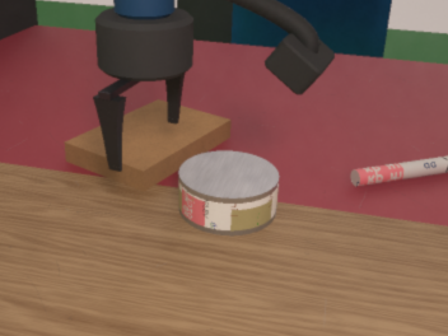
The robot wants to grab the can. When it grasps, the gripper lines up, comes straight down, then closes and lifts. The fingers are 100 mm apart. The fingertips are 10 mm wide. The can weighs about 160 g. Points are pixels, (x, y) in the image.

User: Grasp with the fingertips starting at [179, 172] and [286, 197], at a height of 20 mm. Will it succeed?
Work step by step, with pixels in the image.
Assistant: Way in: clear.
The fingers overlap it by 15 mm from their tips.
Width at the pads: 84 mm
Once gripped, the pads press on it about 5° from head-on.
Weight: about 160 g
Center of mass: [227, 190], 8 mm horizontally from the middle of where it's gripped
The pads can hold that.
Answer: Yes.
